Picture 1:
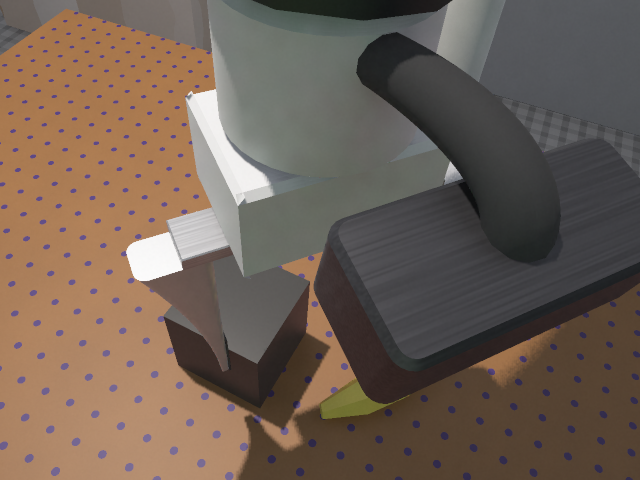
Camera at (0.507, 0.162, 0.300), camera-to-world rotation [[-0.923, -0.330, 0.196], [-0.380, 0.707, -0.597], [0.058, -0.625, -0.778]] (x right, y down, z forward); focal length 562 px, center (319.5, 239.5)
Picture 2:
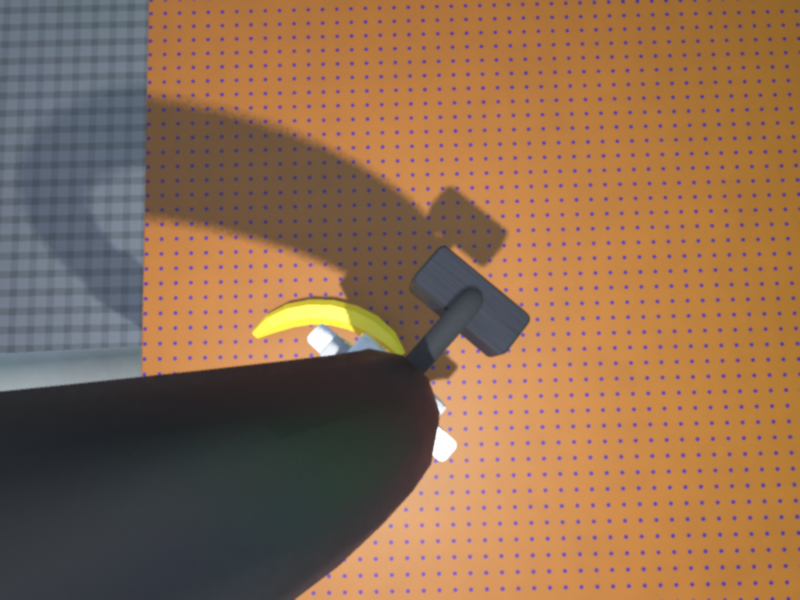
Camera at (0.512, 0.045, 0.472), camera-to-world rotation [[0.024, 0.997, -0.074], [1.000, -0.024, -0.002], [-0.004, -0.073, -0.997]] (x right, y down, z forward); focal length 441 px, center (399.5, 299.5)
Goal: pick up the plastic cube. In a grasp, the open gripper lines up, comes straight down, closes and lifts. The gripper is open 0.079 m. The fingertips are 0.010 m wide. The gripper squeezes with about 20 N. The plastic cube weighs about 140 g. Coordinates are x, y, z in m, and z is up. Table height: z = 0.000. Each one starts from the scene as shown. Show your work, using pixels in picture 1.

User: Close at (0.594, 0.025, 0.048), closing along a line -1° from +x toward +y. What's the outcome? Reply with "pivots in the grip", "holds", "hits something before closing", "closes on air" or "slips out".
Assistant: Open fingertips: (172, 273) and (305, 329)
Their height above the table: 0.048 m
Way in: clear.
The fingers overlap it by 0.006 m from their tips.
Width at the pads: 0.054 m
Once gripped, the pads press on it head-on.
Weight: about 140 g
Center of mass: (241, 324), 0.001 m horizontally from the middle of where it's gripped
The pads can hold that.
Answer: holds

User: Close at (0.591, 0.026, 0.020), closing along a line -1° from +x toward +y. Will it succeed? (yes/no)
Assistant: Open fingertips: (184, 304) and (309, 358)
Their height above the table: 0.020 m
Way in: clear.
The fingers overlap it by 0.034 m from their tips.
Width at the pads: 0.054 m
Once gripped, the pads press on it head-on.
Weight: about 140 g
Center of mass: (241, 324), 0.001 m horizontally from the middle of where it's gripped
The pads can hold that.
Answer: yes

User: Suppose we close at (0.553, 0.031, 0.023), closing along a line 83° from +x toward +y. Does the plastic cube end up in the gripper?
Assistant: Open fingertips: (262, 422) and (338, 307)
Their height above the table: 0.023 m
Way in: clear.
Between the pads: nothing. They close 0.006 m to the side of it.
Answer: No.

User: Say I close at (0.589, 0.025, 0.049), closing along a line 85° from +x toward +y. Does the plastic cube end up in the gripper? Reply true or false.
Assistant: Open fingertips: (202, 364) and (283, 250)
Their height above the table: 0.049 m
Way in: clear.
The fingers overlap it by 0.005 m from their tips.
Width at the pads: 0.053 m
Once gripped, the pads press on it head-on.
Weight: about 140 g
Center of mass: (241, 324), 0.003 m horizontally from the middle of where it's gripped
The pads can hold that.
Answer: true

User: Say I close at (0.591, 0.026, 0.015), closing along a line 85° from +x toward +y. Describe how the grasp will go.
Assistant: Open fingertips: (204, 392) and (279, 284)
Their height above the table: 0.015 m
Way in: clear.
The fingers overlap it by 0.039 m from their tips.
Width at the pads: 0.053 m
Once gripped, the pads press on it head-on.
Weight: about 140 g
Center of mass: (241, 324), 0.001 m horizontally from the middle of where it's gripped
The pads can hold that.
Answer: It's held firmly, and lifts cleanly.

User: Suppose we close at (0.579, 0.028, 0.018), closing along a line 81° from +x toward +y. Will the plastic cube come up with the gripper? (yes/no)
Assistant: Open fingertips: (218, 401) and (300, 294)
Their height above the table: 0.018 m
Way in: clear.
The fingers overlap it by 0.036 m from their tips.
Width at the pads: 0.054 m
Once gripped, the pads press on it head-on.
Weight: about 140 g
Center of mass: (241, 324), 0.014 m horizontally from the middle of where it's gripped
The pads can hold that.
Answer: yes

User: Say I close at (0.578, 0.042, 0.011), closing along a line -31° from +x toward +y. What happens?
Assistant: Open fingertips: (216, 319) and (294, 428)
Their height above the table: 0.011 m
Way in: a finger hits the plastic cube at (217, 272).
Answer: A finger hits the plastic cube on the way in.
